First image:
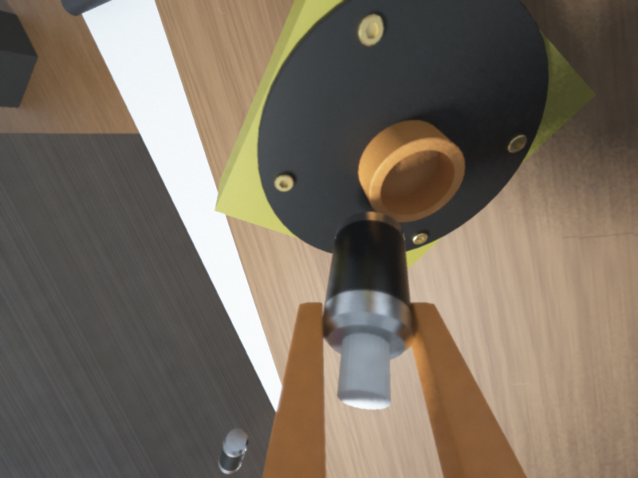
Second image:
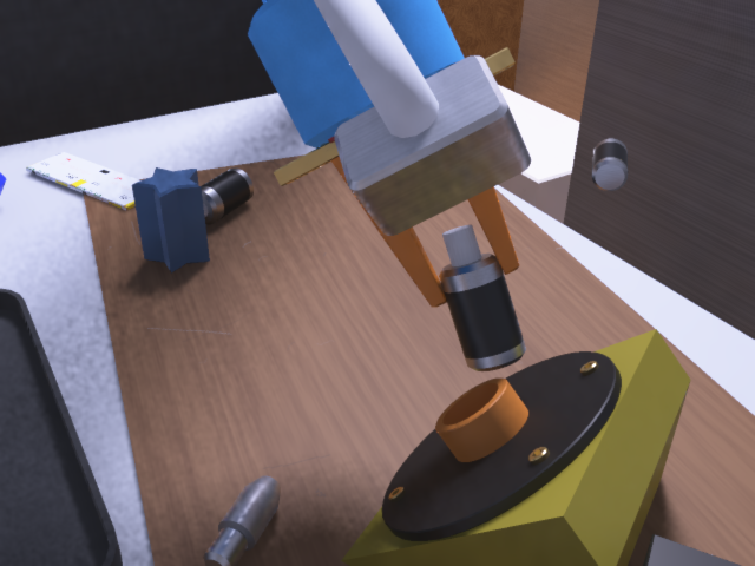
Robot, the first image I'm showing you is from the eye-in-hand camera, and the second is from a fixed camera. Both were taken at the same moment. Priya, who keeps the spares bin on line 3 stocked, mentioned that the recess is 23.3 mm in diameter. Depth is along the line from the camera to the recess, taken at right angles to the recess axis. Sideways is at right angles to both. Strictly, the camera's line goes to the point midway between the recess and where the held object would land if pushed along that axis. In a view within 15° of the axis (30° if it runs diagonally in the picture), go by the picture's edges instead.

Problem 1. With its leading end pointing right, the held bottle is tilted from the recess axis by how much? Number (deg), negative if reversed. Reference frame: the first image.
16
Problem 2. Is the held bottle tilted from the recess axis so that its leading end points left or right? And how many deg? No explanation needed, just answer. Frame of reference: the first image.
16° right
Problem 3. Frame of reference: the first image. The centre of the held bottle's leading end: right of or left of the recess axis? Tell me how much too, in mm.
20.3 mm left
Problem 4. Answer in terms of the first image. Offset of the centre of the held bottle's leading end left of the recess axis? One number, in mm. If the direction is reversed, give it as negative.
20.3
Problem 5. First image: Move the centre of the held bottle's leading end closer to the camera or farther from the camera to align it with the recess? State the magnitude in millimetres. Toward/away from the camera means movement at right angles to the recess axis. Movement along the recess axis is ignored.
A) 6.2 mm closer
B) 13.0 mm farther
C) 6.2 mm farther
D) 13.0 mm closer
A
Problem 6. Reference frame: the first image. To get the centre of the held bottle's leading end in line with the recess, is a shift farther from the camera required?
No
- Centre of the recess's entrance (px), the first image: (417, 185)
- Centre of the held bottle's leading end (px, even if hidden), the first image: (369, 234)
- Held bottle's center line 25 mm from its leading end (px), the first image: (367, 296)
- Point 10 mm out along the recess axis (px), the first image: (431, 204)
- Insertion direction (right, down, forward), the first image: [-0.14, -0.67, 0.73]
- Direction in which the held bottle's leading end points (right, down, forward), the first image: [0.16, -0.68, 0.71]
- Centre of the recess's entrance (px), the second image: (470, 403)
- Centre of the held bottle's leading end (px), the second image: (498, 361)
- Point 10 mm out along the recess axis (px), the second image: (454, 381)
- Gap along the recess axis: 2.9 mm
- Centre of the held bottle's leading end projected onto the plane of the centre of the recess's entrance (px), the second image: (502, 367)
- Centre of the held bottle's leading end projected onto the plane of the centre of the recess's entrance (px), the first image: (367, 228)
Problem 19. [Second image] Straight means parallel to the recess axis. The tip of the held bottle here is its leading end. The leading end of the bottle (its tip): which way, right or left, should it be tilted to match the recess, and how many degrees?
Right, 17°
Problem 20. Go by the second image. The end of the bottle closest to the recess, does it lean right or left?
It leans left.
